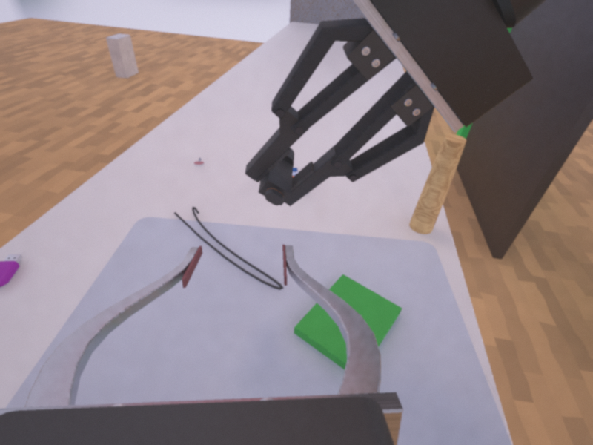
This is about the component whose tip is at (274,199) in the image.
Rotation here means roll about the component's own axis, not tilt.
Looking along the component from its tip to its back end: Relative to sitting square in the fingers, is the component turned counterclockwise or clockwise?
counterclockwise

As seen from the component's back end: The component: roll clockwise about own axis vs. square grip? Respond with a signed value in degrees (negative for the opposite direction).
8
